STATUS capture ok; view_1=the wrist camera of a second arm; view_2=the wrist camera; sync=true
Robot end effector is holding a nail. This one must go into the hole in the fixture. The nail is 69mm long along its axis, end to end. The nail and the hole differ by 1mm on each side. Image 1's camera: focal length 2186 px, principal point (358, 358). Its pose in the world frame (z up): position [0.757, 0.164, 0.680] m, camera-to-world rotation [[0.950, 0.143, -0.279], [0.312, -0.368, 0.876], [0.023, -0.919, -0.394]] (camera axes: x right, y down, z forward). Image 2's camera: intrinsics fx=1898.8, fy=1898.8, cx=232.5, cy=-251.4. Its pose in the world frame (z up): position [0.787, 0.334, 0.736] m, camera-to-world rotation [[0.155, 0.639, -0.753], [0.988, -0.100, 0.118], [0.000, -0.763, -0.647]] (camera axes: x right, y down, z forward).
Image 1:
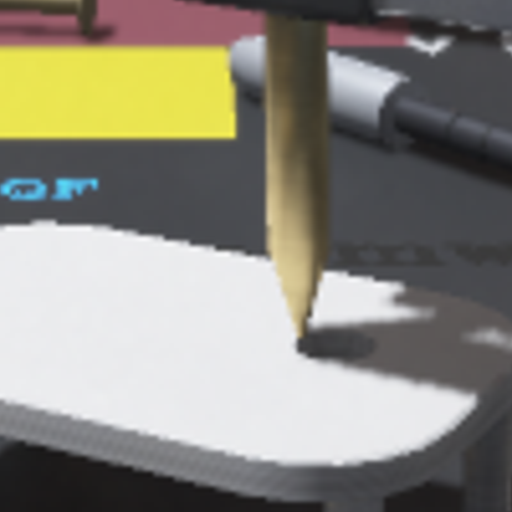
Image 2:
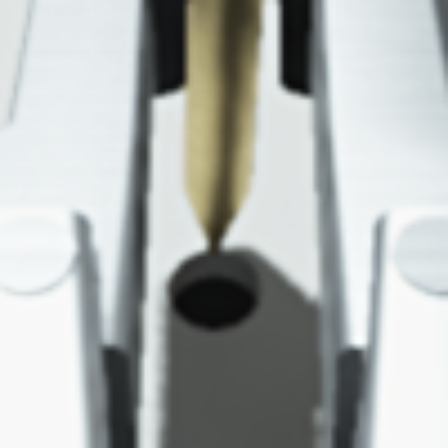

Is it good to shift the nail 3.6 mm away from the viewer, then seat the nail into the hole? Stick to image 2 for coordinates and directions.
Not yet. That move goes the wrong way. Swing the nail's rear end 2° to the left and 3° toward the viewer, pivoting on its tip. Move the nail 3.6 mm toward the viewer. Then push it straight in.
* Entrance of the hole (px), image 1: (334, 345)
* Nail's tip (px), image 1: (301, 336)
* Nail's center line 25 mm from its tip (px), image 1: (296, 80)
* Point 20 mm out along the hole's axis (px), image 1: (338, 144)
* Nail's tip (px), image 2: (213, 250)
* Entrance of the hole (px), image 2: (214, 288)
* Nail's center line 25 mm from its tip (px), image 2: (223, 44)
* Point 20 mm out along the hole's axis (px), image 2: (212, 137)
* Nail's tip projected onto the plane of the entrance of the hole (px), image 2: (213, 251)
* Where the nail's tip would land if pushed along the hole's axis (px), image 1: (301, 338)
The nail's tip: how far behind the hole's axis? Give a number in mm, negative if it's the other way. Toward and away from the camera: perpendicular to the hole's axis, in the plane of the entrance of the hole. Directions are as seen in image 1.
1.6
